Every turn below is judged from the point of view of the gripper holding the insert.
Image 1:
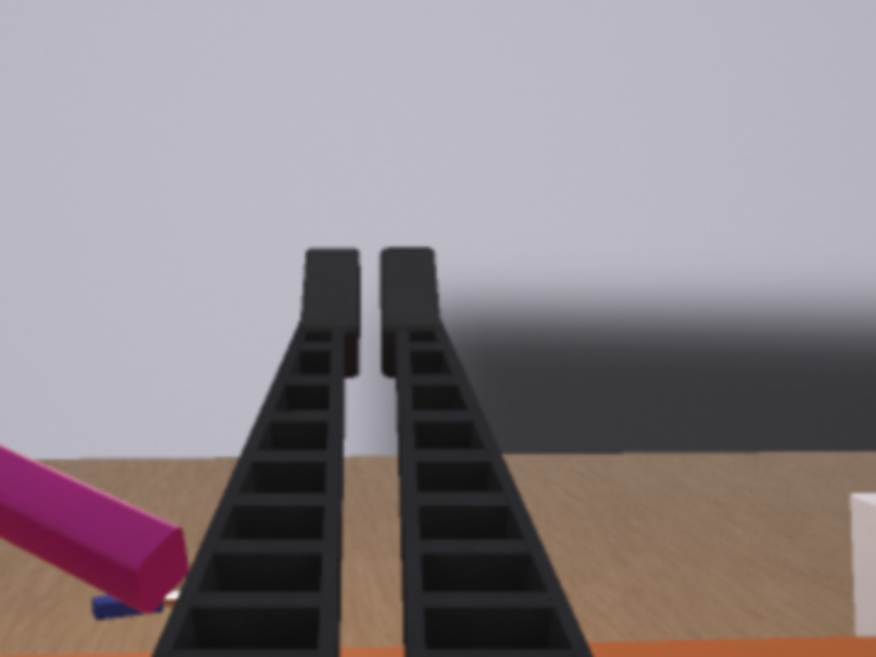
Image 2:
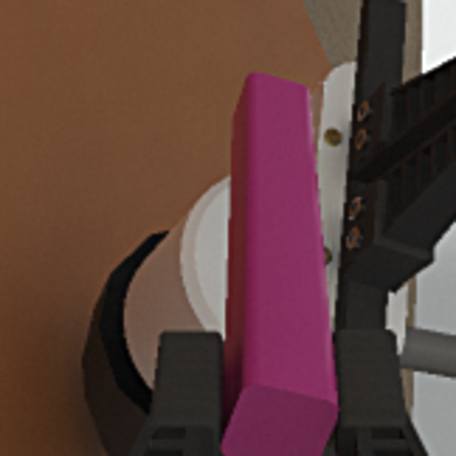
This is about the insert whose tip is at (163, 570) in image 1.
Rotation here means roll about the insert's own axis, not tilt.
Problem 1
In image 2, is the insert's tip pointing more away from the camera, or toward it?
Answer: away
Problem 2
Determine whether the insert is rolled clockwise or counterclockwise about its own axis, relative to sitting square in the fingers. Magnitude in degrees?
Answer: clockwise, 18 deg
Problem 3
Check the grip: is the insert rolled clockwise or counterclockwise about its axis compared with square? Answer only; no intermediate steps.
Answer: clockwise
